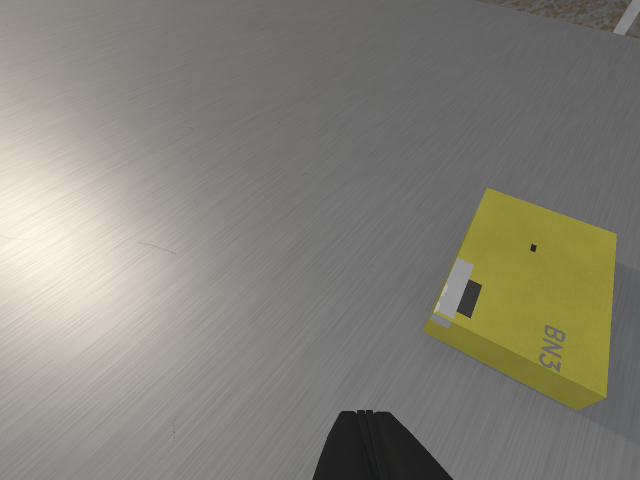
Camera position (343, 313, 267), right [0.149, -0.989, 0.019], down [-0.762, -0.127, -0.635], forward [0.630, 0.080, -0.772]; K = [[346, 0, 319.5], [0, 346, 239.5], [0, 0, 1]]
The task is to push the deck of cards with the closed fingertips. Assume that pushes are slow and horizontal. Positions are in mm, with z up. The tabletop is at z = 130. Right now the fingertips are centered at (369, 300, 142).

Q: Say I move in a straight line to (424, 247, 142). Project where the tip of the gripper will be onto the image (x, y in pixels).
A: (502, 303)

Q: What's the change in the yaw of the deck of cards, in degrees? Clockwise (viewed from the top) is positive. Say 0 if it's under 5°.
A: 0
